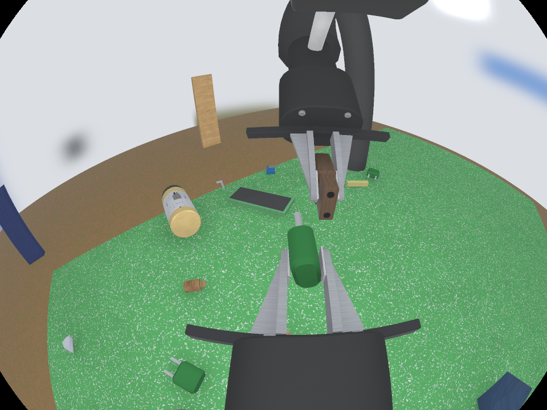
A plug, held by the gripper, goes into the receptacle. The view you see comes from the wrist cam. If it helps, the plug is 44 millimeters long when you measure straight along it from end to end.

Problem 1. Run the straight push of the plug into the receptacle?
Not yet. Tilt the plug's back end 4° to the left and 3° away from the viewer, pivoting on its leading end. Roll it 12° clockwise, as seen from its back end. Move the plug 22 mm to the right and 10 mm toward the viewer. Then push it straight in.
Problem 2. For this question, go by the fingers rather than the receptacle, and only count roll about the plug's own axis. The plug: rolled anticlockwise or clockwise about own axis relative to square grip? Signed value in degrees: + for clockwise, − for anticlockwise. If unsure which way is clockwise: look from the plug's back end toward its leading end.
-12
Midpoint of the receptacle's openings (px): [328, 205]
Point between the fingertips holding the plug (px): [304, 251]
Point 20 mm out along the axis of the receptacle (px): [333, 227]
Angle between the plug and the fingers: 4°
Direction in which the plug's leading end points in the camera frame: [-0.01, -0.63, 0.78]
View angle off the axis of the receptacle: 44°
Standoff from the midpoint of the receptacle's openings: 3 mm
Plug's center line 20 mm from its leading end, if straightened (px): [300, 246]
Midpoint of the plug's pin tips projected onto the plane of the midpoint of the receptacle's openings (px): [299, 219]
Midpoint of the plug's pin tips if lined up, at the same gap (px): [329, 209]
